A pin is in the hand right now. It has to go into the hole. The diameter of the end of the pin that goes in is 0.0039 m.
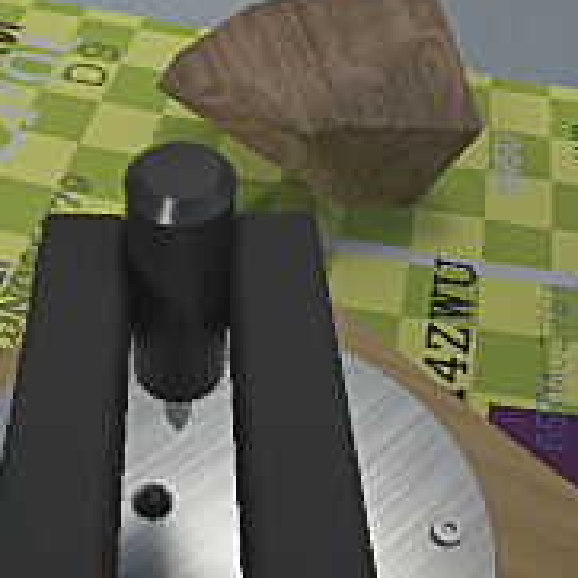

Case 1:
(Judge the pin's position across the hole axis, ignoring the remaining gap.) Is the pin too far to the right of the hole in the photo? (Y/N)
Y
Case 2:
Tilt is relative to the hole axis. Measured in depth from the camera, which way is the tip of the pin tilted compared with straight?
Away from the camera
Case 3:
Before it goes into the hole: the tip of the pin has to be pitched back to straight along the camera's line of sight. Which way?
Toward the lens
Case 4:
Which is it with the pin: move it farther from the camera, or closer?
Move it closer to the camera, 4 mm.
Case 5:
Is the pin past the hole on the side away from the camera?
Yes
